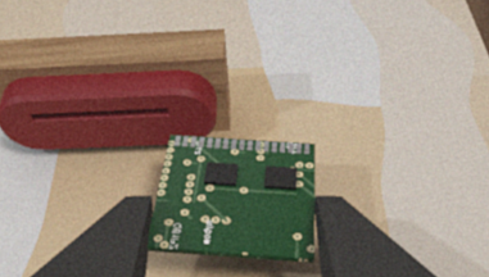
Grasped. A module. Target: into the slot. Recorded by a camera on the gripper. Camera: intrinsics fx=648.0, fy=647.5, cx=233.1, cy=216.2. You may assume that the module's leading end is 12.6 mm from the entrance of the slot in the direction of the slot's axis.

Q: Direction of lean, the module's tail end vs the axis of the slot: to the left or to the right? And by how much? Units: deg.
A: Left, 5°
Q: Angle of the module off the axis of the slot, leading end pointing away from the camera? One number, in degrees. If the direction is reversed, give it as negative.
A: 1
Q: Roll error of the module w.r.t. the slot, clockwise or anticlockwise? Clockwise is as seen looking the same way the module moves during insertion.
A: Clockwise
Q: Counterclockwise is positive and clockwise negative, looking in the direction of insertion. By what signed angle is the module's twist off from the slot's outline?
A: -3°
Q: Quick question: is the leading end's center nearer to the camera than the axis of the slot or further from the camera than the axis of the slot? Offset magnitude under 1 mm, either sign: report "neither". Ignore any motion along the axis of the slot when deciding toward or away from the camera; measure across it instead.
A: Nearer
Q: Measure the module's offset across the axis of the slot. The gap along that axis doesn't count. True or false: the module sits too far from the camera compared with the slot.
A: False
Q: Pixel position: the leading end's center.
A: [242, 141]
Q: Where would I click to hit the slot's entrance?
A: [99, 115]
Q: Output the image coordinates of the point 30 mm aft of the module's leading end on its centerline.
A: [231, 233]
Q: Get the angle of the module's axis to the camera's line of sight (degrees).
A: 43°
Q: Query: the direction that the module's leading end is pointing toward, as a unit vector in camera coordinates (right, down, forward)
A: [0.09, -0.76, 0.65]
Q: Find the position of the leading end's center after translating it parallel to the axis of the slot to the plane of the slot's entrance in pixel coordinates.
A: [242, 107]
